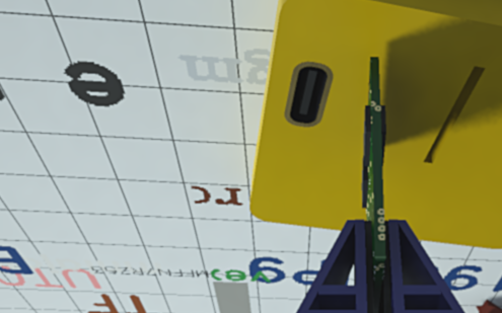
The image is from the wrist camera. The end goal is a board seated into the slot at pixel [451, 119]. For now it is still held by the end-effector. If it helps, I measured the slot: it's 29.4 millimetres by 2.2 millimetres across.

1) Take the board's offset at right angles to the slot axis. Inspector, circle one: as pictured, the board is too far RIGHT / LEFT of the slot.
Left
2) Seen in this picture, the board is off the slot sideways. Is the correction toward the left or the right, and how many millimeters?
Toward the right, 16.2 mm
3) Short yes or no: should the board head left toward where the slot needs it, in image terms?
No
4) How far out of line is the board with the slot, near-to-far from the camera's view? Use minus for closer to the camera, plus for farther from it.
-7.0 mm
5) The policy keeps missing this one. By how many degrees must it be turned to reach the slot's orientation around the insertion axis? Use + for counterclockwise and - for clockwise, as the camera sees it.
-12.7°
